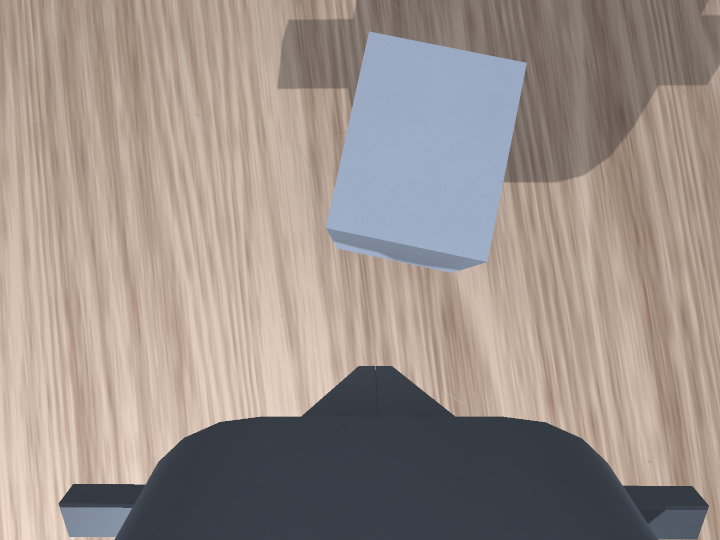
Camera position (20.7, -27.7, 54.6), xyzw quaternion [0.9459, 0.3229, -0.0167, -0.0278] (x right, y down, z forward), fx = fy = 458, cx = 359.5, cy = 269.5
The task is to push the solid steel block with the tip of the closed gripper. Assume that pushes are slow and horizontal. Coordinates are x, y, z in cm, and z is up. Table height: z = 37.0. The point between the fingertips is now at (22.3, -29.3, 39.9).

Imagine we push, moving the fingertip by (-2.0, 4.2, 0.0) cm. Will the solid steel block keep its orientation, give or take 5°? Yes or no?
Yes

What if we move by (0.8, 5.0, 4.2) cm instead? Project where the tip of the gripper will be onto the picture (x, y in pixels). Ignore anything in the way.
(539, 248)

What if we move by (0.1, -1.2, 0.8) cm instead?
(354, 409)
